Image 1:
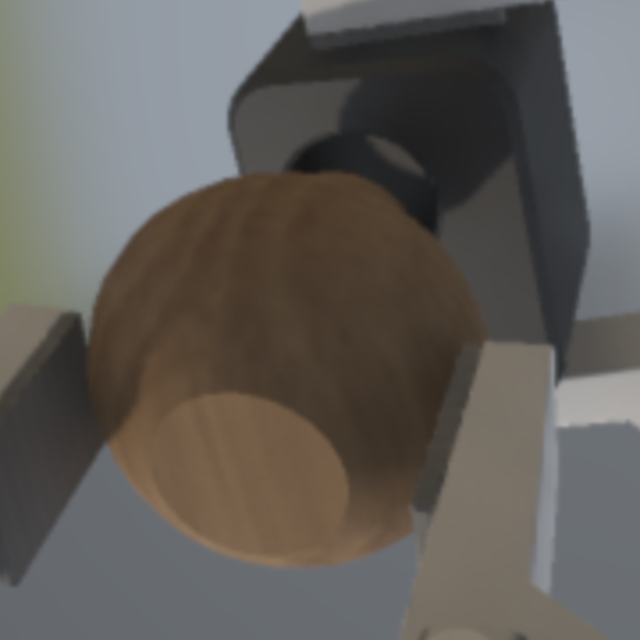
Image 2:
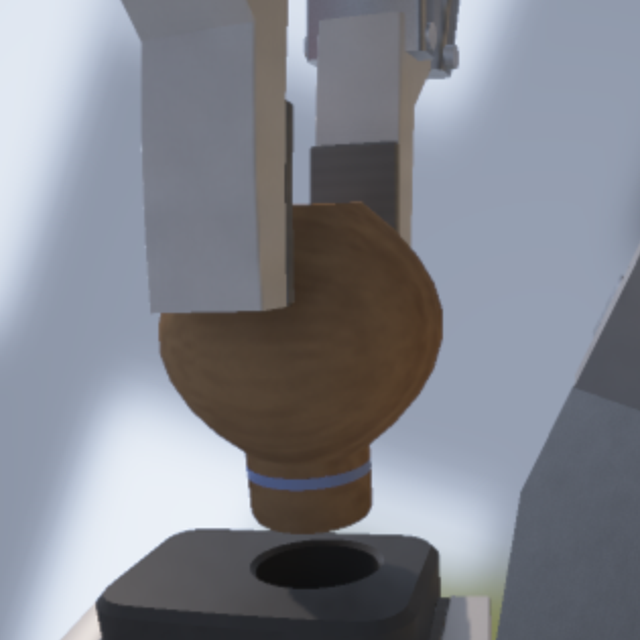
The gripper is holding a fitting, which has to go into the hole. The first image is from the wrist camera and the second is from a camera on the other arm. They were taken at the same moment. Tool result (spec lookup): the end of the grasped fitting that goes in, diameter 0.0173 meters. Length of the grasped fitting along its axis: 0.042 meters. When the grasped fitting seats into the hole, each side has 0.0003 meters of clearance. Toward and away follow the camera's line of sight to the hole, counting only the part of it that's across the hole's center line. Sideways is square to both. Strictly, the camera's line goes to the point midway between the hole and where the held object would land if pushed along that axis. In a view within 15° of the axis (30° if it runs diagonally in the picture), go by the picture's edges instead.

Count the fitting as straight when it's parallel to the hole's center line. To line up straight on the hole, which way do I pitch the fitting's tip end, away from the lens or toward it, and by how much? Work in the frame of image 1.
Toward the lens, 3°

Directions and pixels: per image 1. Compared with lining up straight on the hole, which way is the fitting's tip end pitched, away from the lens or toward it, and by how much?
Away from the lens, 3°

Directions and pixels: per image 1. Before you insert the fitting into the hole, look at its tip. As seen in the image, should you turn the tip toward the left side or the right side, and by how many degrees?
The right side, 3 degrees

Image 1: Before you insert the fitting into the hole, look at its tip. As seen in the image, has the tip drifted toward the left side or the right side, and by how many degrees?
The left side, 3 degrees

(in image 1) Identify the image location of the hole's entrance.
[359, 209]

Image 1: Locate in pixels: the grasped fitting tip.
[341, 242]

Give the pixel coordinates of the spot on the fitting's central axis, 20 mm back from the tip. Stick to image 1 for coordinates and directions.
[302, 340]

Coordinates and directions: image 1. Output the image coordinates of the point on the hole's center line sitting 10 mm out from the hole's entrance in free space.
[336, 252]

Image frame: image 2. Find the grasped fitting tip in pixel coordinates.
[312, 510]

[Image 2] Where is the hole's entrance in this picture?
[316, 562]

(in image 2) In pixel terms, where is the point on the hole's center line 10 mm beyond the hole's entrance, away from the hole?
[311, 495]

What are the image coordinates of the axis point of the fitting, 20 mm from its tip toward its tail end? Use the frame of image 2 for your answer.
[302, 370]

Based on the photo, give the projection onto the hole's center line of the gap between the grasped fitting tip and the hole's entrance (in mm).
7.7

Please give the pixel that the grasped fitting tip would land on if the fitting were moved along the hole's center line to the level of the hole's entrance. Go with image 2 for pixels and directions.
[316, 562]

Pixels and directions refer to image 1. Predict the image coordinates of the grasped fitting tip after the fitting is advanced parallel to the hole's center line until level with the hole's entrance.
[359, 209]
